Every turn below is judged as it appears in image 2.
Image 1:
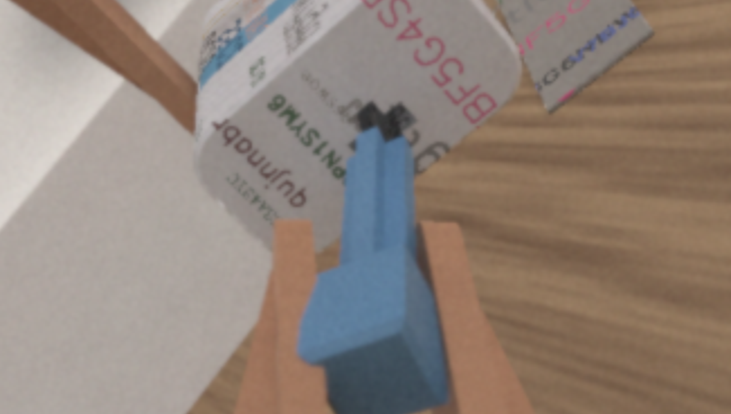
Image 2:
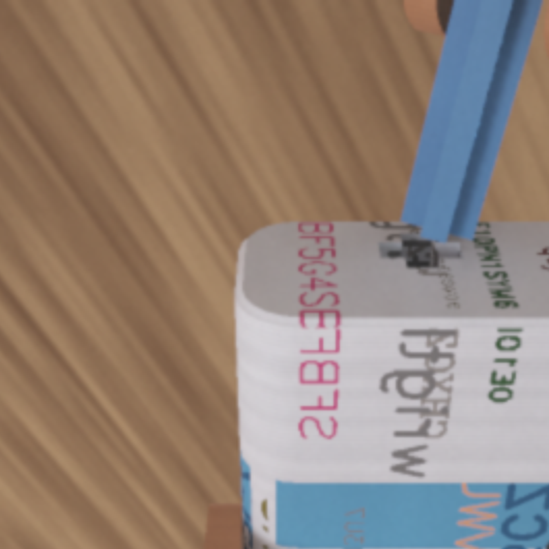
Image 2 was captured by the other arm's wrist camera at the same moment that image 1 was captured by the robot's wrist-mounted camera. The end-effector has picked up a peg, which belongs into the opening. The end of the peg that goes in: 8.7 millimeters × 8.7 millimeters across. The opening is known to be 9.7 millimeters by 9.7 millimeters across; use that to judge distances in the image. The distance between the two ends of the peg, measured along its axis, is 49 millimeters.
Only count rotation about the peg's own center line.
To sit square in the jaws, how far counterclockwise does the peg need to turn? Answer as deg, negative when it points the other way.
-29.5

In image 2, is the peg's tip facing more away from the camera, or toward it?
Away

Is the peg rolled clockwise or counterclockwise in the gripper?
Counterclockwise
